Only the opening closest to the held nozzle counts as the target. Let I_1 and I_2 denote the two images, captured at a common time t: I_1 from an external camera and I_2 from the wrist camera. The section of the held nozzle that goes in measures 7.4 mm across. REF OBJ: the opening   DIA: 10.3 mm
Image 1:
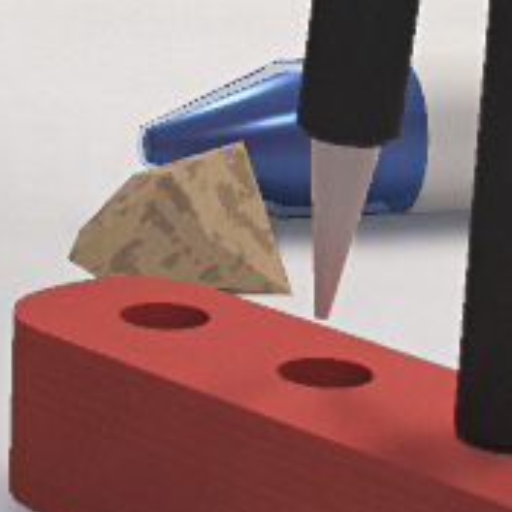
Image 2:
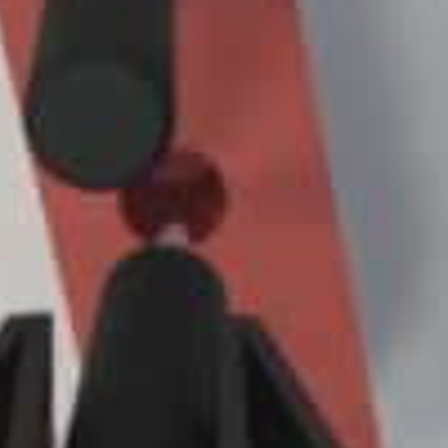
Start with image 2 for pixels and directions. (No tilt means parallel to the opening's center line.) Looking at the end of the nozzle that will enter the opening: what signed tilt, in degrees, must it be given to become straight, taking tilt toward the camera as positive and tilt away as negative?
3°
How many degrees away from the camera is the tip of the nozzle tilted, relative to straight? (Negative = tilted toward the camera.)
3°
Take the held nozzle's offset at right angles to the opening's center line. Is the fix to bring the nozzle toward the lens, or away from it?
Toward the lens, 0.9 mm.
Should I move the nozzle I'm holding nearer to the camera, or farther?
I should move it nearer.
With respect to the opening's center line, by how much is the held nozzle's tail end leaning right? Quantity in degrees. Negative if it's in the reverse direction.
-3
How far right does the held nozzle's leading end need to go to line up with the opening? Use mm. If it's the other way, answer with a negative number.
-0.3
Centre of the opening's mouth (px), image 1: [325, 372]
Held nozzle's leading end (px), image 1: [321, 317]
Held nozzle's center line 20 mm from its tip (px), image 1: [347, 132]
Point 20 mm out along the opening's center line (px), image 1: [337, 188]
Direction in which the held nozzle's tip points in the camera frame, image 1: [-0.08, 0.93, 0.35]
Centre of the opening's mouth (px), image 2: [172, 199]
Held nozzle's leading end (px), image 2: [176, 230]
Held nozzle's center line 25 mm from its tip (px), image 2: [160, 323]
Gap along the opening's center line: 5.9 mm
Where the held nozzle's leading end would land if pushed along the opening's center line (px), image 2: [176, 208]
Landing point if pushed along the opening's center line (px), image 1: [317, 370]
